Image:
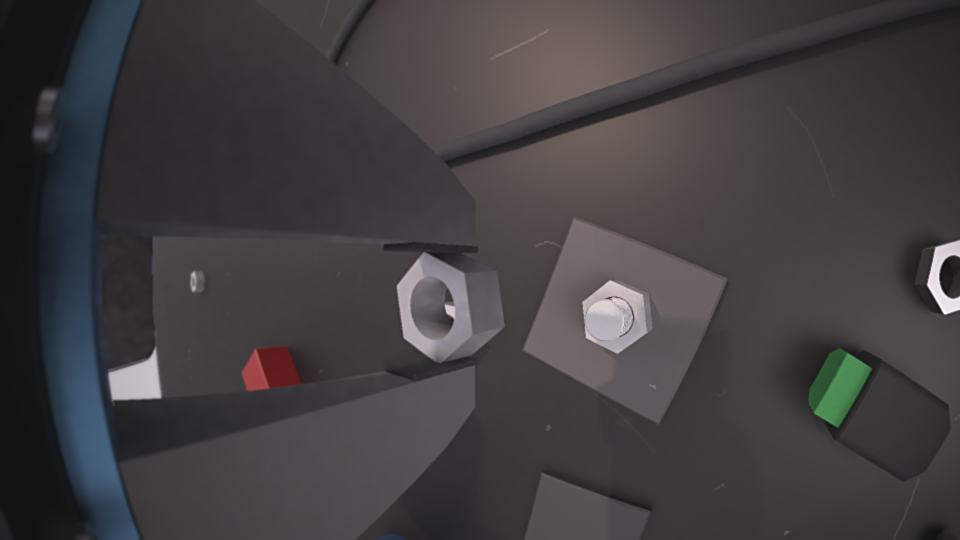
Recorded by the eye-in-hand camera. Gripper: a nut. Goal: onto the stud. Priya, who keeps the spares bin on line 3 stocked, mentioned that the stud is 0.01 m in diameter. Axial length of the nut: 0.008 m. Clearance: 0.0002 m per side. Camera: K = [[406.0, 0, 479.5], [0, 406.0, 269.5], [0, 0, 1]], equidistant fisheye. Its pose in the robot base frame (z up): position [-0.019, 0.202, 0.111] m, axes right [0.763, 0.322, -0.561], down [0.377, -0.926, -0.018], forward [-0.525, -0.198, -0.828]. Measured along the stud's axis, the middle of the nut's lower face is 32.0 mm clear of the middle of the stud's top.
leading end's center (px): (465, 303)
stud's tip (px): (603, 320)
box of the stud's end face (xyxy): [584, 299, 623, 341]
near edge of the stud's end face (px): (623, 317)
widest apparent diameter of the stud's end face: 42 px
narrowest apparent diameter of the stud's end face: 39 px
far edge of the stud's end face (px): (584, 324)
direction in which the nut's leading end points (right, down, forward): [0.63, -0.04, 0.78]
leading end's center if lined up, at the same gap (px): (545, 339)
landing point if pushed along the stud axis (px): (543, 296)
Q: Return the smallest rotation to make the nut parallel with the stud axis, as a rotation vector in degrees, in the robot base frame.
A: [-5, 3, 0]
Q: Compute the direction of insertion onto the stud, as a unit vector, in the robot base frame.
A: [0.00, 0.00, -1.00]
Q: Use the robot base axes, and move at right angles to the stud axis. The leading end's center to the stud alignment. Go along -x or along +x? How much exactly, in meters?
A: 0.0164 m +x
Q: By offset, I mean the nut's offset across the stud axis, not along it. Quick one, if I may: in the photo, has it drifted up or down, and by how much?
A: Up, 8.3 mm
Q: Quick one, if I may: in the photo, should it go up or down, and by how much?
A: Down, 8.3 mm
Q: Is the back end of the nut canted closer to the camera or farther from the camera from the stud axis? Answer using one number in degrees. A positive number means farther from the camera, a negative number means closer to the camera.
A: 5
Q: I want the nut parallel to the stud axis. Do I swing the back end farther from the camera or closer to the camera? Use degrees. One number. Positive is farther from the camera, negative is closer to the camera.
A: -5
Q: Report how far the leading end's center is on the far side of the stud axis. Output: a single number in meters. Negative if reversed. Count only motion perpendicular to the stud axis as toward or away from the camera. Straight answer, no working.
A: 0.0142
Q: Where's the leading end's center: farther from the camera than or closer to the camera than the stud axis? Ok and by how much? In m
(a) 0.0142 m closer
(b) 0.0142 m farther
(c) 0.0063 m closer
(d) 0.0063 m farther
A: b
